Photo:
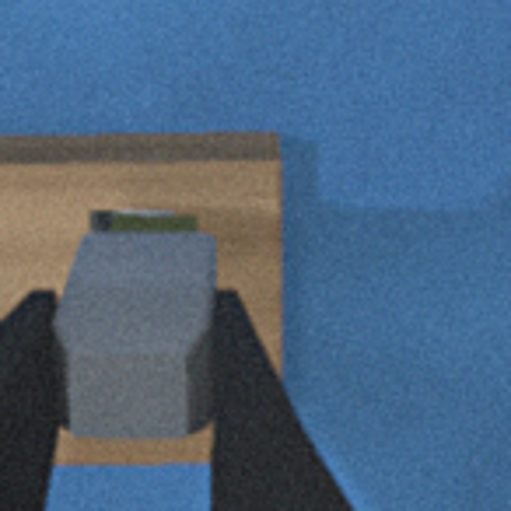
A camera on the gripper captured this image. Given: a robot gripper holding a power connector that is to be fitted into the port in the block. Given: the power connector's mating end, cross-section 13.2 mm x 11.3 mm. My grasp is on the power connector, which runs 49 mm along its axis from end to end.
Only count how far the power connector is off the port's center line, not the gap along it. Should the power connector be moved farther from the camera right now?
Yes
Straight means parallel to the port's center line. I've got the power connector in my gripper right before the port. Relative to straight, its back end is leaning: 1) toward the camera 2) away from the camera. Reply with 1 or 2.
2
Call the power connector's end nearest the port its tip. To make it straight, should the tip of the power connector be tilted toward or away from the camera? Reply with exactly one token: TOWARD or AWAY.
AWAY
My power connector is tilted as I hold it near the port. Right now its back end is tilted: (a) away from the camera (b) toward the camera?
a
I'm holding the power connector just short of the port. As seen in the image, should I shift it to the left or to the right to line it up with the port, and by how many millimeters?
To the left, 4 mm
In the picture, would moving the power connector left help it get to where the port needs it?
Yes
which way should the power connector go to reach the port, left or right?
left
